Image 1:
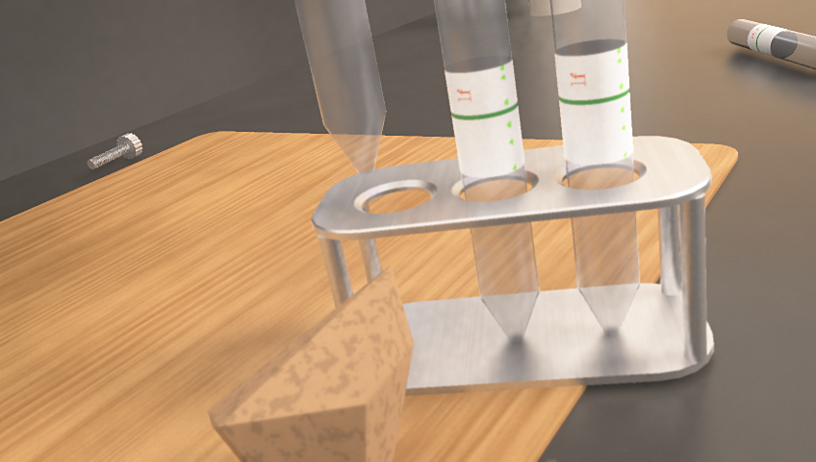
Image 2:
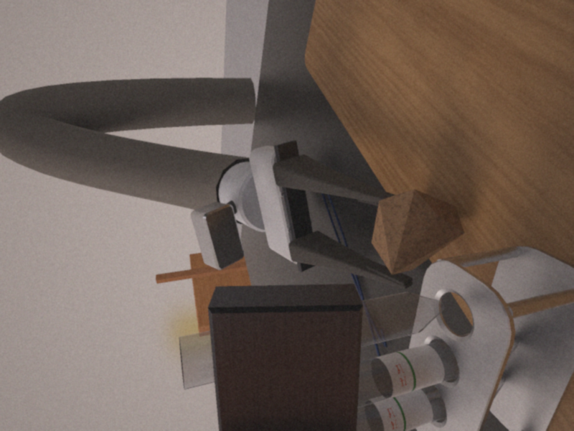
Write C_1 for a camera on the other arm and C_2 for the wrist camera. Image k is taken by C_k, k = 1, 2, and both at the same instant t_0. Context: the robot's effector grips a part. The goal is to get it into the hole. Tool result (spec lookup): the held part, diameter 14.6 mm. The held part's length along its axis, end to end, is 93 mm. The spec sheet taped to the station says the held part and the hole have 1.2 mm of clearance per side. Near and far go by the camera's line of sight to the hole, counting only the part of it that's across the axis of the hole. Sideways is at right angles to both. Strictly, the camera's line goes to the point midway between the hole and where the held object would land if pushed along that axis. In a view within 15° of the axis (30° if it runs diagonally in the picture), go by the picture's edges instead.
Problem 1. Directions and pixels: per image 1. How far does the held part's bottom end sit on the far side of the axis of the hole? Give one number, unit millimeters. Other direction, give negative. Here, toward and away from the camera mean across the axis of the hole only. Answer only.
+1.4

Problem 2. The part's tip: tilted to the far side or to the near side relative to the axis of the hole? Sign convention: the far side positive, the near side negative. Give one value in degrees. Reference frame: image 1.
0

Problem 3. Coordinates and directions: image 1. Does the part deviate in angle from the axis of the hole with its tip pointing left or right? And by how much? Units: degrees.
0°
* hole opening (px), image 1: (395, 196)
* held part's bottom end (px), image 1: (366, 171)
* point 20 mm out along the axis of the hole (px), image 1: (379, 114)
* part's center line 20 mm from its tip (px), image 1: (348, 88)
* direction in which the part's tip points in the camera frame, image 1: [0.18, 0.90, 0.40]
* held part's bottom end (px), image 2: (440, 305)
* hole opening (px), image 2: (452, 314)
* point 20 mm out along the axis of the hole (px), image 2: (408, 325)
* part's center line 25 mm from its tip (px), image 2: (382, 318)
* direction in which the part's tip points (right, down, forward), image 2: [0.95, -0.10, 0.29]
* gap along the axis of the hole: 6.9 mm
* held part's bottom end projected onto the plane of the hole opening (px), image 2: (455, 302)
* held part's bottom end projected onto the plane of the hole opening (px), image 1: (372, 198)

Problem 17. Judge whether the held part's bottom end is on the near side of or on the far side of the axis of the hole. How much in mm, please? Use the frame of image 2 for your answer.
4.1 mm to the near side
